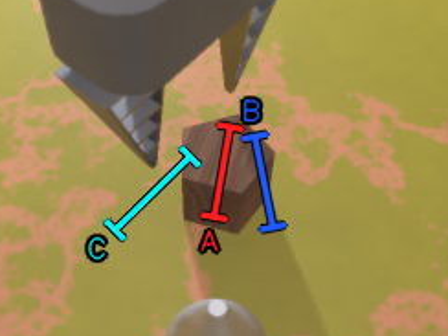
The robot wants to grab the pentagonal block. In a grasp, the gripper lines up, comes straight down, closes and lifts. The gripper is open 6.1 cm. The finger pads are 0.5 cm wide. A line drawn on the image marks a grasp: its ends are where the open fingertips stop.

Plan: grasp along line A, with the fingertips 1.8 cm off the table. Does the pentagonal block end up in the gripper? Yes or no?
Yes
